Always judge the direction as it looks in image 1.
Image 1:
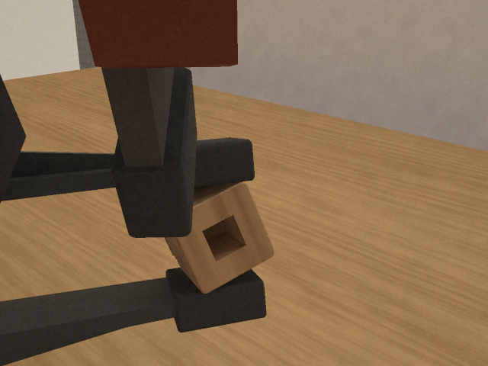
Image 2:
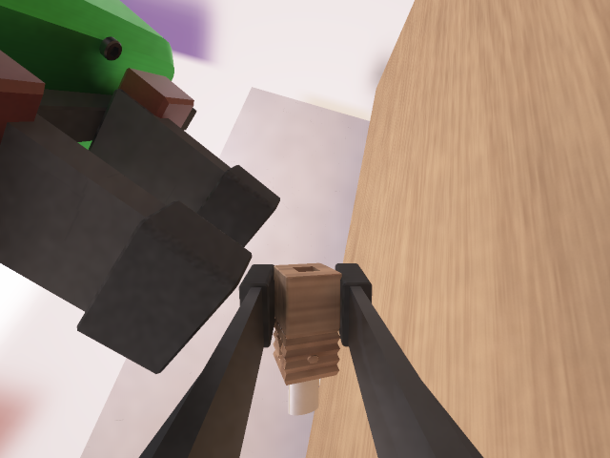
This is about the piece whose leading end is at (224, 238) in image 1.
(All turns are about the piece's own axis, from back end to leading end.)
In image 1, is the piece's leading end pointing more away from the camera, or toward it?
toward

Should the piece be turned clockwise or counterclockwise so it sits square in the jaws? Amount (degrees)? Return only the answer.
19° clockwise

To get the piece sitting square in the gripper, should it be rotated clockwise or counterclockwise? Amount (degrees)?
19° clockwise
